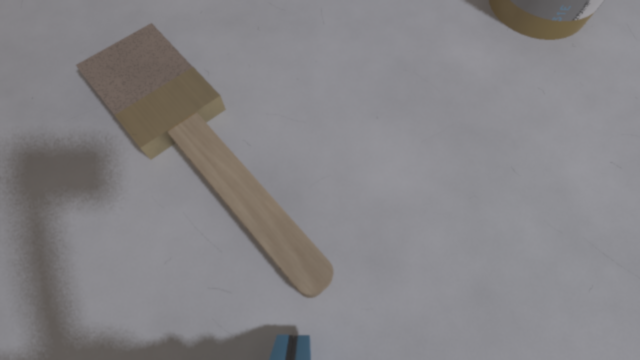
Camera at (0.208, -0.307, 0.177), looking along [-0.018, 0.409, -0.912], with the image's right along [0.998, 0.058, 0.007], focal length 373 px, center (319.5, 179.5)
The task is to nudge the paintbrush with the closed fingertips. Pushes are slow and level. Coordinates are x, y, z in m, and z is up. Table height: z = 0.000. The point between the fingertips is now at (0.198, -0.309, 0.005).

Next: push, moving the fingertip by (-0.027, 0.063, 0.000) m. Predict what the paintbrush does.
It slides, and turns counterclockwise by about 10° (seen from above).
